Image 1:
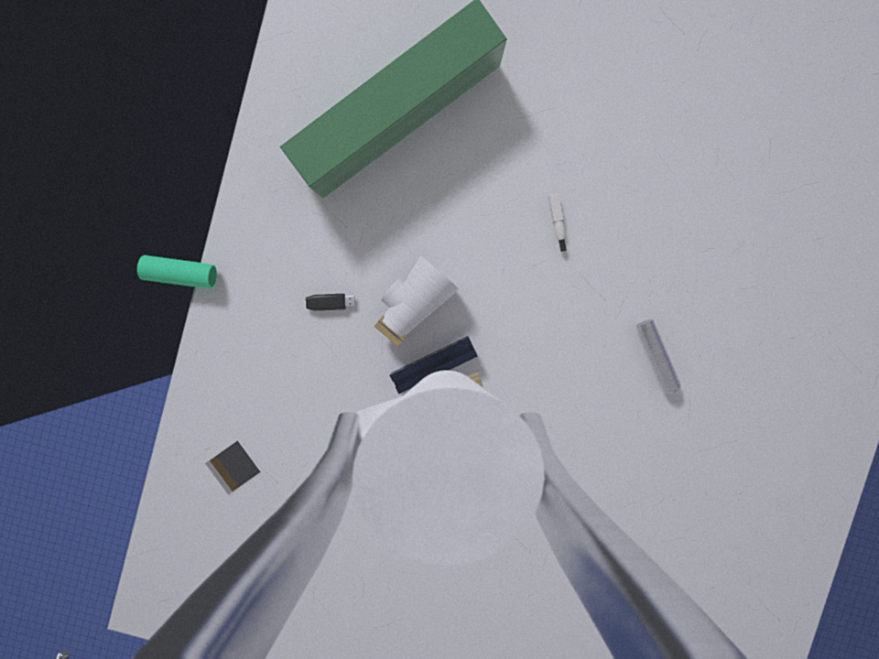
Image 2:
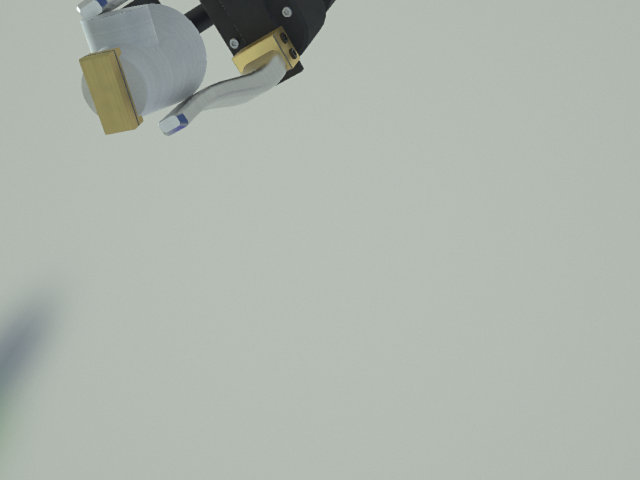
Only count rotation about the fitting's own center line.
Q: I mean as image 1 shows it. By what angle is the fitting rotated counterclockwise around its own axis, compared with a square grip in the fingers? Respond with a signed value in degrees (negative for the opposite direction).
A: +19
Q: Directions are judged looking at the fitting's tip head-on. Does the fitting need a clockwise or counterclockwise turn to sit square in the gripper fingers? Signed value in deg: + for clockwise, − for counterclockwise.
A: -19
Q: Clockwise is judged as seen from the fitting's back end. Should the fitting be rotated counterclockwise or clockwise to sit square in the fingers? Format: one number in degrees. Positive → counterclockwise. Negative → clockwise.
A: -19
